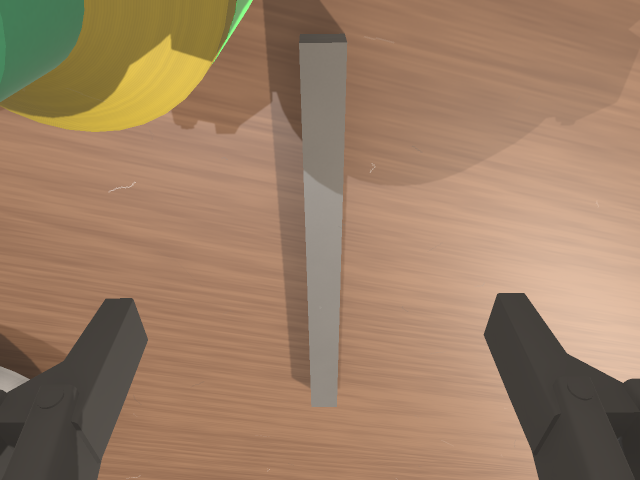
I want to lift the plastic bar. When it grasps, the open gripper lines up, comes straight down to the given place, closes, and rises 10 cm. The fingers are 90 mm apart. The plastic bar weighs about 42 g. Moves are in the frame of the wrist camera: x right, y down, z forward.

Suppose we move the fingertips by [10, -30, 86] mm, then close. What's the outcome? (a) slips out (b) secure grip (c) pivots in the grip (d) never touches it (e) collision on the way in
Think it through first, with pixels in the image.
Open fingertips: [241, 220] and [438, 217]
Their height above the table: 6 mm
Way in: clear.
The fingers overlap it by 7 mm from their tips.
Width at the pads: 16 mm
Once gripped, the pads press on it head-on.
Weight: about 42 g
Center of mass: [323, 271], 31 mm horizontally from the middle of where it's gripped
The pads can hold that.
Answer: b

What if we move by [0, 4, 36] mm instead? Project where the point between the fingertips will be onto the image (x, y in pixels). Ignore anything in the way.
[317, 310]

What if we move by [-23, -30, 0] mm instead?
[228, 202]

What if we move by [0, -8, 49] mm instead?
[317, 272]

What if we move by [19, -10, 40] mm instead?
[371, 269]
